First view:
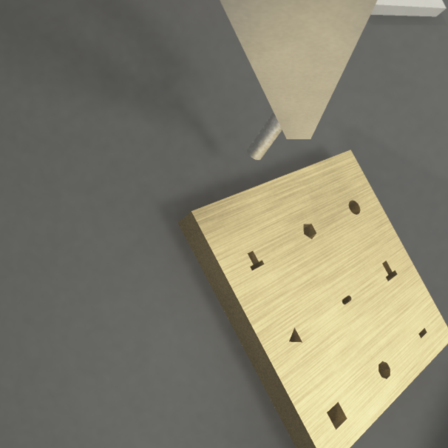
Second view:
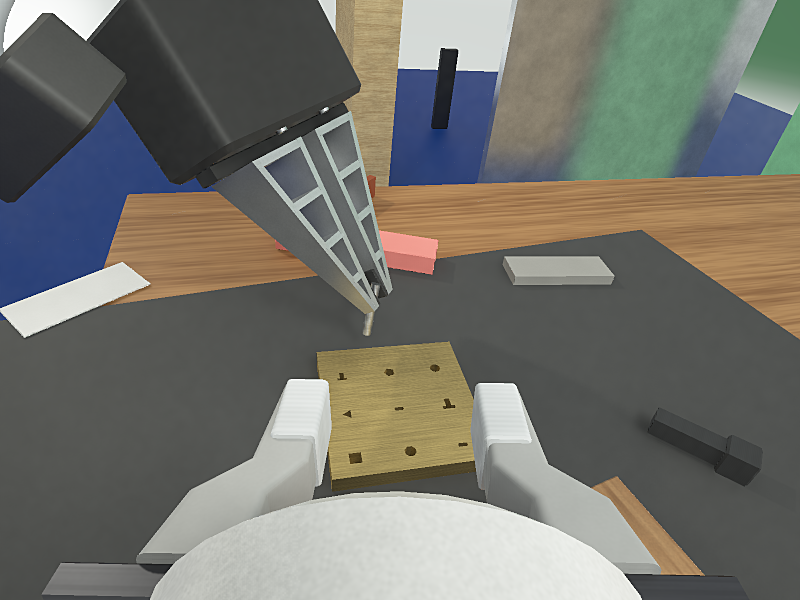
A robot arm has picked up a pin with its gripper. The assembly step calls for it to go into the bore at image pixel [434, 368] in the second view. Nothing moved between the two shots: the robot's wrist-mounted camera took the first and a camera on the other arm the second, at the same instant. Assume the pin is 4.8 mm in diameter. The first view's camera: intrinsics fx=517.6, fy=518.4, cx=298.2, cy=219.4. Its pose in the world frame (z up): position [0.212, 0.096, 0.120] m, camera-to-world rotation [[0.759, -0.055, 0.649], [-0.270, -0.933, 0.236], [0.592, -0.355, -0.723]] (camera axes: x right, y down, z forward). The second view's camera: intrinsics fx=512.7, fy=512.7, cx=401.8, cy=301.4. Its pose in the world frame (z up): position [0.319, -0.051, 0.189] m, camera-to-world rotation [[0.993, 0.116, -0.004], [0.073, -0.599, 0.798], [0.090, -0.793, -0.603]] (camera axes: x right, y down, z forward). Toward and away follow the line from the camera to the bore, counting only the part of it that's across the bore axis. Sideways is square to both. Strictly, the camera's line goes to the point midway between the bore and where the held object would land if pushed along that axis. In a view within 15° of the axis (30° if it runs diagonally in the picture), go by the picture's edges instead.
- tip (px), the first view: [254, 154]
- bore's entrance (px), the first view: [354, 207]
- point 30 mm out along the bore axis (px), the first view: [423, 168]
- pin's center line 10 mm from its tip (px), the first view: [272, 128]
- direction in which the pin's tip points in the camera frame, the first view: [-0.54, 0.63, 0.56]
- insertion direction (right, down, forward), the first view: [-0.59, 0.35, 0.72]
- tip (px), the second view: [366, 333]
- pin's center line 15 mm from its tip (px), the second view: [371, 307]
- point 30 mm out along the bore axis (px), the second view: [443, 322]
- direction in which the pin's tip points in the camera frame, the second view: [-0.19, 0.92, 0.33]
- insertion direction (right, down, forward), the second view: [-0.09, 0.79, 0.60]
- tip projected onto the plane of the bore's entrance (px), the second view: [366, 337]
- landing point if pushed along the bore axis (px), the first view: [250, 157]

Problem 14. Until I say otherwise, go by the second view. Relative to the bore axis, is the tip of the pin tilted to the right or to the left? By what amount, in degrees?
left, 5°

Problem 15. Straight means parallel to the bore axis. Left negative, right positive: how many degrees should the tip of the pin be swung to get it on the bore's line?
5°

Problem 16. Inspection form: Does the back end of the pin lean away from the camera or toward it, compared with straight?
The back end leans 18° away from the camera.

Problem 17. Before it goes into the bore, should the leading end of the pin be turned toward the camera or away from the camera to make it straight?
away

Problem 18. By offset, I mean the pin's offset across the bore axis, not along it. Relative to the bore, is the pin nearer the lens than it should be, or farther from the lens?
Farther

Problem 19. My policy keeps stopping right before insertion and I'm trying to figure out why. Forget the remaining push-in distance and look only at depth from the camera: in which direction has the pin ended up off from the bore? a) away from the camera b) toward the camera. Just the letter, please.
a

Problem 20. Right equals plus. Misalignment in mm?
-37 mm

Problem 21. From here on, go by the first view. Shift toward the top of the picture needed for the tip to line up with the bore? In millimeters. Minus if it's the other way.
-31

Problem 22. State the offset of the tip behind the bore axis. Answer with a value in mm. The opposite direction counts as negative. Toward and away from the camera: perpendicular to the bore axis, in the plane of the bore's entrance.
-27
